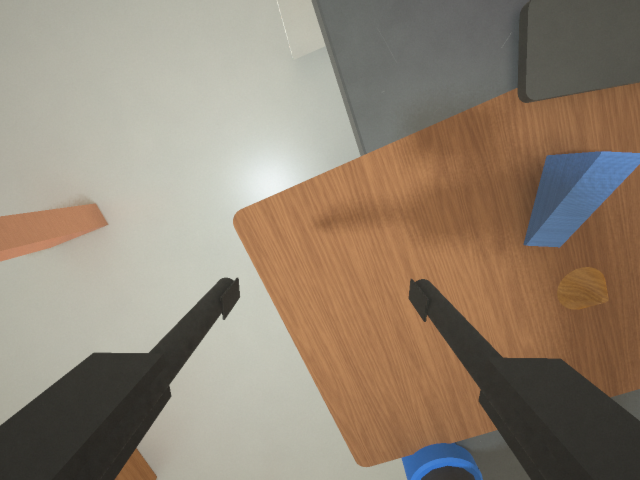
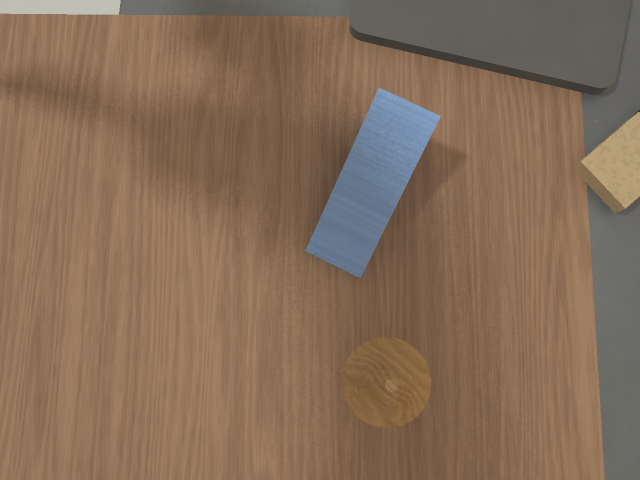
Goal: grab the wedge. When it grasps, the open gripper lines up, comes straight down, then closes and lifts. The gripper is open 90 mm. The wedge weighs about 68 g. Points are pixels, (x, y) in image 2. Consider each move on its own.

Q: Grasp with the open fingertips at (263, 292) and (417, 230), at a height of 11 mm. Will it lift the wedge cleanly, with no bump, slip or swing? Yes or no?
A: No

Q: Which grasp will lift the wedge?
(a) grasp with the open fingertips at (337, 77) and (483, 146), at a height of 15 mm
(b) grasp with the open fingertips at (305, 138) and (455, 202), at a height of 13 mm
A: (b)

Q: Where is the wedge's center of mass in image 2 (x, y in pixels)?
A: (378, 171)

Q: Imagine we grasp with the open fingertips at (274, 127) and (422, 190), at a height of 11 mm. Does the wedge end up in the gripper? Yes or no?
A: Yes

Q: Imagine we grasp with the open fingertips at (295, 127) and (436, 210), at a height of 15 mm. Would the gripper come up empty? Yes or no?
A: No

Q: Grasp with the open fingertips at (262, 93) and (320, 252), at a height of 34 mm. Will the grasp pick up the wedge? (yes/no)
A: no

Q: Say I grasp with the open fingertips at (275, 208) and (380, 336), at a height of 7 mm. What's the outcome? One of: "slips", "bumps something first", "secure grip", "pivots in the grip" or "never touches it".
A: bumps something first
